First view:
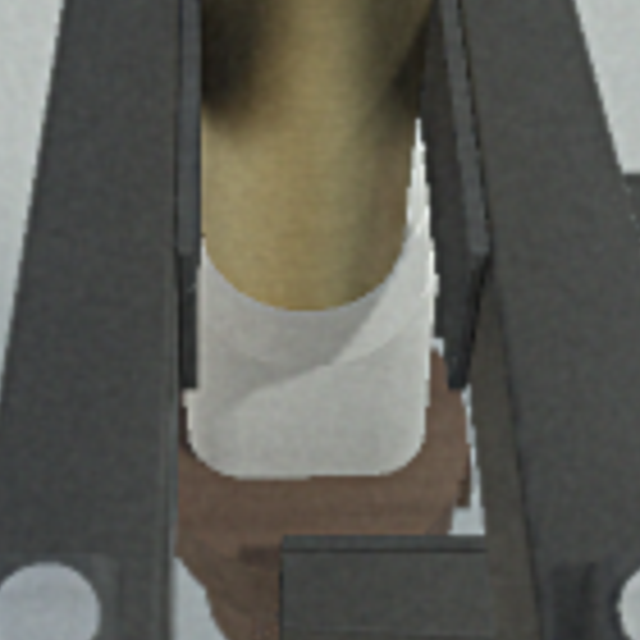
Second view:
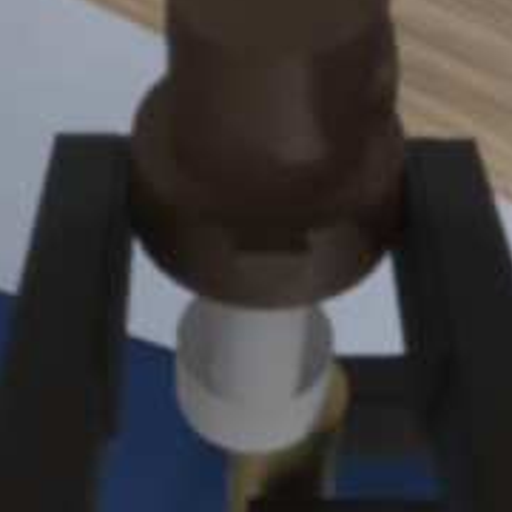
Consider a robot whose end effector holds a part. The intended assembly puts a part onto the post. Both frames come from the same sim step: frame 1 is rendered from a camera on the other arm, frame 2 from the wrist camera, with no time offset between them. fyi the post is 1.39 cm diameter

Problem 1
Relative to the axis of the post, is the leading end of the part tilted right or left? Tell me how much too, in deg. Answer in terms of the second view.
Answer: 0 degrees
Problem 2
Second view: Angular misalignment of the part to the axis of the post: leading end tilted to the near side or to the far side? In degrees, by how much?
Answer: 2 degrees to the far side
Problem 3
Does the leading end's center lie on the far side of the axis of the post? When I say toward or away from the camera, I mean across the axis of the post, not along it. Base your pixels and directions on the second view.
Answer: No
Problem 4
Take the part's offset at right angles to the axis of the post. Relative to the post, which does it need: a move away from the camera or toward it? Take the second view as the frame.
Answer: away
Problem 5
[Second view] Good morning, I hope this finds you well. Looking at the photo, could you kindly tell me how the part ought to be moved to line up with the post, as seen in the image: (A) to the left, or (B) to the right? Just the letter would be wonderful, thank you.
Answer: B
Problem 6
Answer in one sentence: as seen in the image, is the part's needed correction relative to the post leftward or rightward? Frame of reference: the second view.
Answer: Its needed correction is rightward.
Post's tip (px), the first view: [303, 227]
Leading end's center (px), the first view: [305, 179]
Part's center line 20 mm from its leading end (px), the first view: [306, 340]
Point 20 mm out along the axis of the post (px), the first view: [294, 387]
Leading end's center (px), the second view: [252, 386]
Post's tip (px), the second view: [289, 387]
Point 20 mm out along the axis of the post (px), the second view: [300, 277]
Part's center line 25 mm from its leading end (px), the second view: [260, 250]
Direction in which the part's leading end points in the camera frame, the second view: [-0.02, 0.72, 0.69]
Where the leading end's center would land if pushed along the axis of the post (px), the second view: [251, 389]
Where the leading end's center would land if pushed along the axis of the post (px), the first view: [305, 175]
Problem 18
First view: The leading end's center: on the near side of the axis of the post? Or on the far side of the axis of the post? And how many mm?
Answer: 4.6 mm to the far side
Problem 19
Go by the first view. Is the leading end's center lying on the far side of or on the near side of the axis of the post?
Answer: Far side
